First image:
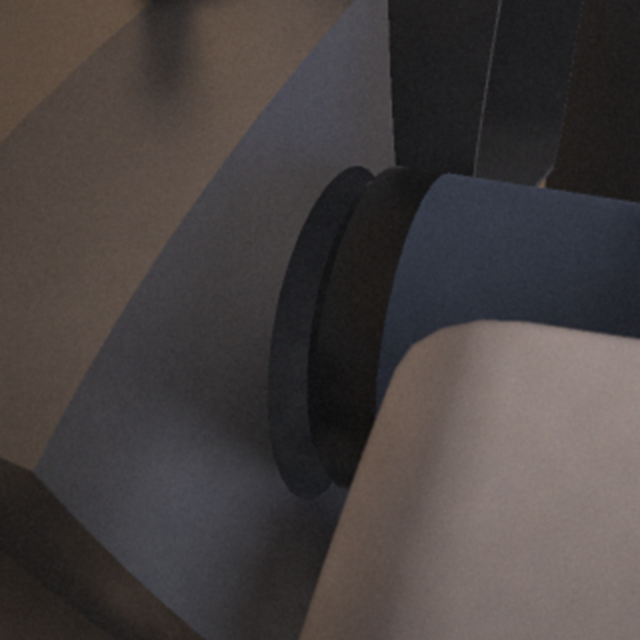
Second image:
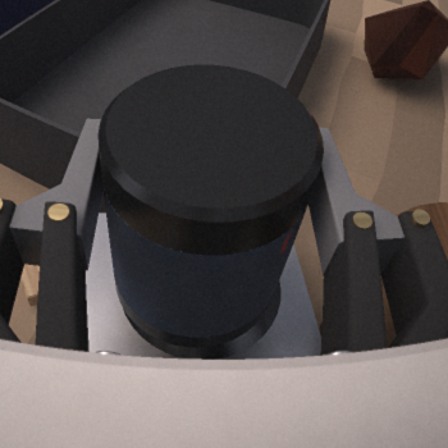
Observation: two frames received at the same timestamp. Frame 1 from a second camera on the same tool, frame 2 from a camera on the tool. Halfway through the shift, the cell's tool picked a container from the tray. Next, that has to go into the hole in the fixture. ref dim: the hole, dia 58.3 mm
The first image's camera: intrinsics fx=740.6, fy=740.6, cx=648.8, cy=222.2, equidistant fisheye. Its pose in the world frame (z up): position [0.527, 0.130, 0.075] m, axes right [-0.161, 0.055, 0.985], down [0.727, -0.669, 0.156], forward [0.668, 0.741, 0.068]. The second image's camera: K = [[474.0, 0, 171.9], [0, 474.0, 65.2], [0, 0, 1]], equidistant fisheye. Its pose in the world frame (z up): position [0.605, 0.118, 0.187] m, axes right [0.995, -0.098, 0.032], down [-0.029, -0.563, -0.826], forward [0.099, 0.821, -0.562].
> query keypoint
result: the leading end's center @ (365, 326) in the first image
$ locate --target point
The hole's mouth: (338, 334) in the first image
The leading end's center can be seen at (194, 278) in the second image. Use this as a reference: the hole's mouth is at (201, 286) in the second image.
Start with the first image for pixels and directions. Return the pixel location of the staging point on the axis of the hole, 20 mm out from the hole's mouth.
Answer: (448, 355)
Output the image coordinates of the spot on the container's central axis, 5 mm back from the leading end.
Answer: (392, 332)
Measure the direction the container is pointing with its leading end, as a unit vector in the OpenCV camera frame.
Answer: [-0.99, -0.15, -0.06]
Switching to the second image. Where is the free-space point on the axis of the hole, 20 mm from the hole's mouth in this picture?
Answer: (205, 257)
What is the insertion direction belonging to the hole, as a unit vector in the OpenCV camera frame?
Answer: [-0.03, 0.83, 0.56]
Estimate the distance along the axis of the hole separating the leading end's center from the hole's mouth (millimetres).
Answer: 5.1 mm
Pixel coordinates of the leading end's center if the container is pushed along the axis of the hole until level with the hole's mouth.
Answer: (193, 285)
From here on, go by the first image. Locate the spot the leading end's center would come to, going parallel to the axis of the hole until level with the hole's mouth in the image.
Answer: (337, 321)
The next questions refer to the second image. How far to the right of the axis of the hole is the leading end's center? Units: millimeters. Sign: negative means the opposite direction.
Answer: -2.7
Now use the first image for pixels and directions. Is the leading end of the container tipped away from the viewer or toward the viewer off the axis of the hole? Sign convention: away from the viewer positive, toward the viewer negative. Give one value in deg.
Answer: 0
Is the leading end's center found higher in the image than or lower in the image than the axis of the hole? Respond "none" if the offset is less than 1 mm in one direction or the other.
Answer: Higher
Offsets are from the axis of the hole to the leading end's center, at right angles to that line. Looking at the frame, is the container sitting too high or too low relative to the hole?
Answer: Too high
